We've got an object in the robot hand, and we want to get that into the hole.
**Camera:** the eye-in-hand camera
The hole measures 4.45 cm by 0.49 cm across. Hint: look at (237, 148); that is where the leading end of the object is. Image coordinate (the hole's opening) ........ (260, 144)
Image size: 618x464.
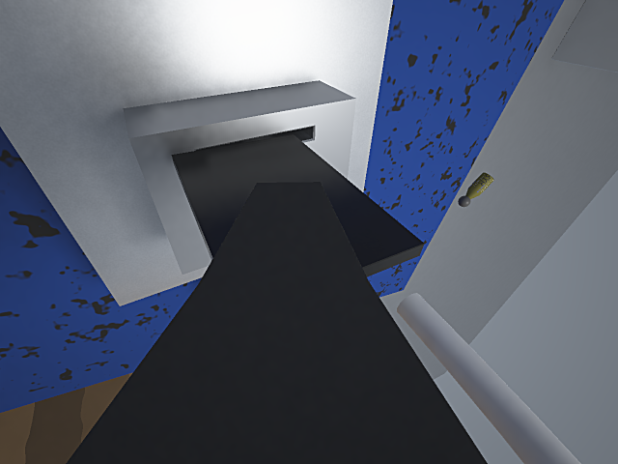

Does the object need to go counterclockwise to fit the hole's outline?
Yes

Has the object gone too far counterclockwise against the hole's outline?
No

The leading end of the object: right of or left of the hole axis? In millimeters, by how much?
left, 8.5 mm

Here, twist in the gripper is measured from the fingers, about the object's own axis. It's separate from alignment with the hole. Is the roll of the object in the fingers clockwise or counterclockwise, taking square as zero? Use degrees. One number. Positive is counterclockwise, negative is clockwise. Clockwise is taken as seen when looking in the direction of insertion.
-2.2

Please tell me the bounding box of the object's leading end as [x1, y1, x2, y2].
[171, 134, 293, 165]

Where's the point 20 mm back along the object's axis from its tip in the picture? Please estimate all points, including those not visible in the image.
(257, 174)

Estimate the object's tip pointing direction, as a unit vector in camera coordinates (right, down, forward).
[-0.46, -0.58, 0.67]

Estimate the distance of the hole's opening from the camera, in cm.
11.5 cm

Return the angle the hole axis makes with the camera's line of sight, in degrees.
30.4°

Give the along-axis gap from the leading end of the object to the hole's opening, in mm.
0.2 mm

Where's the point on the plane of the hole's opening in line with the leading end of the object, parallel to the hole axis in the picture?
(237, 148)
